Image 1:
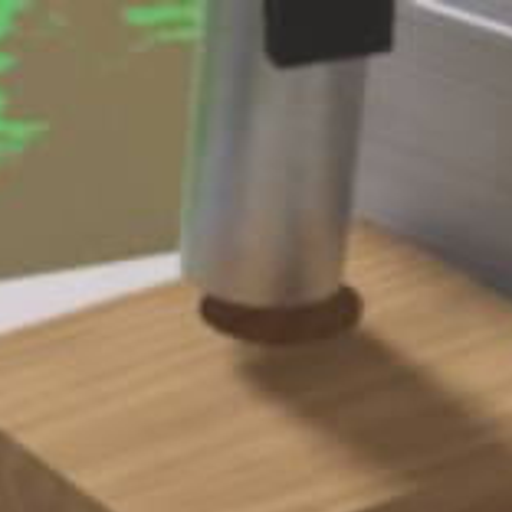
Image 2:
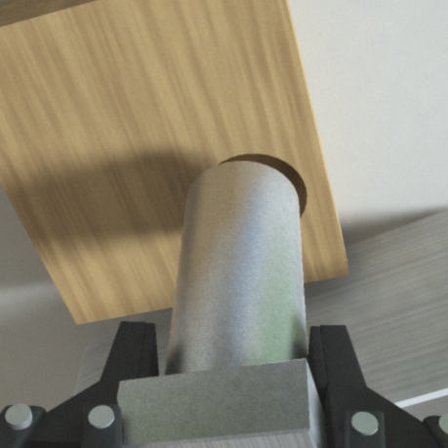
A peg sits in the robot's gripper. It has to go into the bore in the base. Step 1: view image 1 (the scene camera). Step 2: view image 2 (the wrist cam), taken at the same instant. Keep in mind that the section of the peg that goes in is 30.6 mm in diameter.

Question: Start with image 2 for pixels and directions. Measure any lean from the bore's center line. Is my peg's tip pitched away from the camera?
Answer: No.
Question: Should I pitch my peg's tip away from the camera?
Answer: Yes.
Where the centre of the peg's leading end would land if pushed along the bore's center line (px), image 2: x=242, y=183
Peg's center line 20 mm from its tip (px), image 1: x=271, y=169
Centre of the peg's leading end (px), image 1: x=261, y=269
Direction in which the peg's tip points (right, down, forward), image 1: [-0.08, 0.82, 0.56]
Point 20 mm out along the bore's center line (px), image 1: x=282, y=209
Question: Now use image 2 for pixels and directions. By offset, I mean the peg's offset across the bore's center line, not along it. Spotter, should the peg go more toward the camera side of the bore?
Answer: No
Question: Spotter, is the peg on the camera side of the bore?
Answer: Yes
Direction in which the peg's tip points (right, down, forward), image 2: [0.07, -0.63, 0.77]
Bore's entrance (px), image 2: x=252, y=199
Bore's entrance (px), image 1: x=281, y=307
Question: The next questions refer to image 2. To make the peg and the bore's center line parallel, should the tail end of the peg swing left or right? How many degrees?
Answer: 2 degrees right
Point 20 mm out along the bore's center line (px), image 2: x=254, y=243
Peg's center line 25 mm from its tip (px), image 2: x=240, y=272
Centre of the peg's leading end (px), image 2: x=242, y=205
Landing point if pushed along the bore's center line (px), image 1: x=261, y=318
